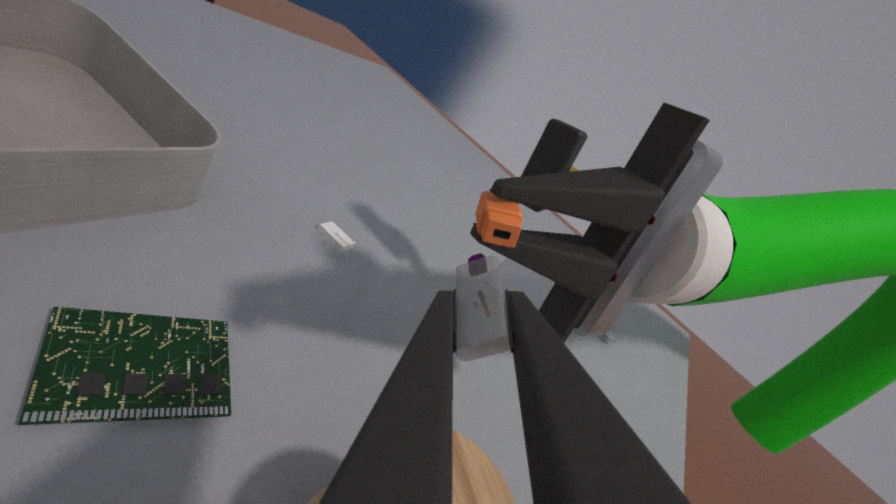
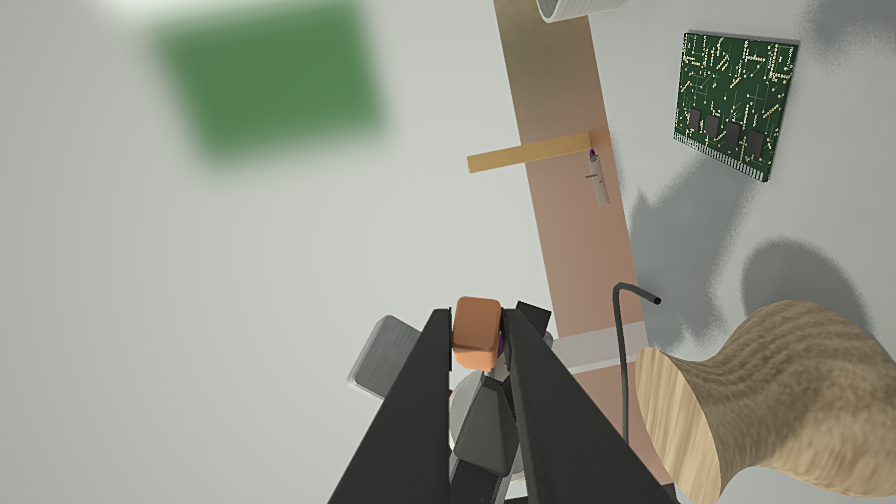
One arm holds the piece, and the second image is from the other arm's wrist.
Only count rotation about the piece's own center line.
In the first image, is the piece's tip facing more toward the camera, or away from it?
away

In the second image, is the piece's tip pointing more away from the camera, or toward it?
toward

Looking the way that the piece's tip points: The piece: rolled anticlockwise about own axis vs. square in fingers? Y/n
yes
